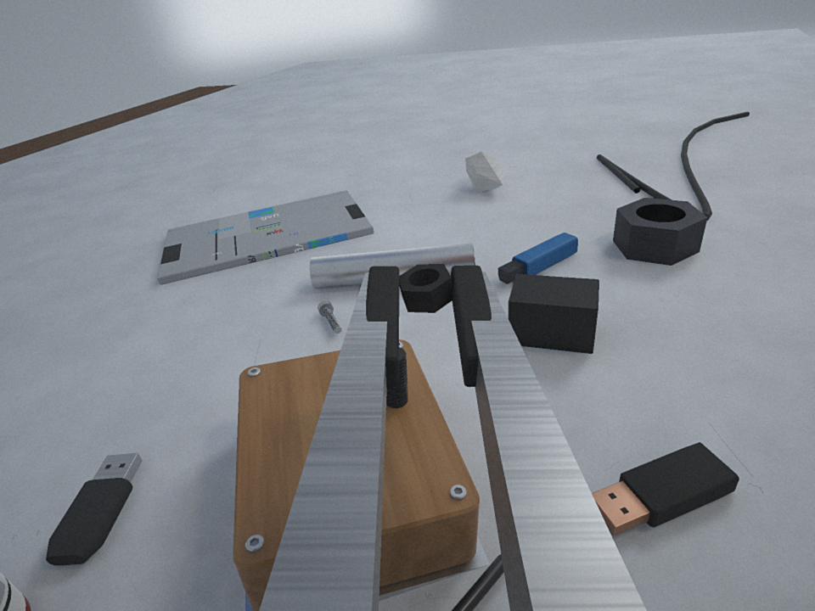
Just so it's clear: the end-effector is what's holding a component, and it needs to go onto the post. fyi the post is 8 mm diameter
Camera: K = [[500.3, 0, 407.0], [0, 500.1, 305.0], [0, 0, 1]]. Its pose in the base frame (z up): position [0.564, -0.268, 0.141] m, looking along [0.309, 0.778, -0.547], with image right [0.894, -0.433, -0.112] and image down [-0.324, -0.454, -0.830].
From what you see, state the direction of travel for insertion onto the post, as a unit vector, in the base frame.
[-0.08, 0.02, -1.00]
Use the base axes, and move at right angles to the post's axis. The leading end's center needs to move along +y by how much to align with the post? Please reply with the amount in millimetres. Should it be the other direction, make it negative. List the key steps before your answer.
Move right ≈ -10.6 mm, along [0.91, -0.42, -0.08]
Move farther from the camera ≈ 10.3 mm, along [0.42, 0.91, -0.02]
y: -10.6 × -0.42 + 10.3 × 0.91 = 13.8 mm
So: 13.8
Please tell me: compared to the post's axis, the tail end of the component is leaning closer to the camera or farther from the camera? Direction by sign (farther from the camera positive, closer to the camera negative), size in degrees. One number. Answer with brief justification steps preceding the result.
If it were straight, the component would be seen about 58° from end-on
It's seen about 57° from end-on
Its tail end leans 58 - 57 = 1° closer to the camera, so its leading end points farther from the camera
So: -1
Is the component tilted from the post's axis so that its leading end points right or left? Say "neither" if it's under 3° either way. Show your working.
Leading end at x=428, y=298
10 mm back along its center line: x=421, y=266
If it were straight, that would be at x=428, y=265
The difference has a component of 6.6 px left
At about 3.96 px/mm, that's 6.6 / 3.96 = 1.7 mm
Its tail end leans asin(1.7 / 10) = 10° that way, so its leading end points right
So: right
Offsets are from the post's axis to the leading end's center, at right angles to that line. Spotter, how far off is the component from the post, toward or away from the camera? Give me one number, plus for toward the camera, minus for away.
+10.3 mm
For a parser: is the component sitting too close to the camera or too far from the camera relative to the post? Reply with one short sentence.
It is too close to the camera.
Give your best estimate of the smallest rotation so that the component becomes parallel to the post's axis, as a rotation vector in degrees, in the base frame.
[2, 9, 0]
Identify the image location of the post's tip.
x=393, y=353
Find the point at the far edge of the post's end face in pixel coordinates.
x=393, y=346
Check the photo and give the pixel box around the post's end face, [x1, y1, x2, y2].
[381, 346, 405, 361]
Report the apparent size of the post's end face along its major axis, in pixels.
25 px
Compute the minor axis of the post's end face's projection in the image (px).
15 px
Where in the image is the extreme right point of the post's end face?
x=405, y=353
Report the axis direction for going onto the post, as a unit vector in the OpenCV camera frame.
[0.03, 0.85, 0.53]
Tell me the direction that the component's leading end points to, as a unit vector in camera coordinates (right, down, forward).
[0.20, 0.81, 0.55]
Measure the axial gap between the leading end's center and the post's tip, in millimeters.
25.6 mm
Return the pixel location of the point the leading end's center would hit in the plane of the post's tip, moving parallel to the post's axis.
x=429, y=373
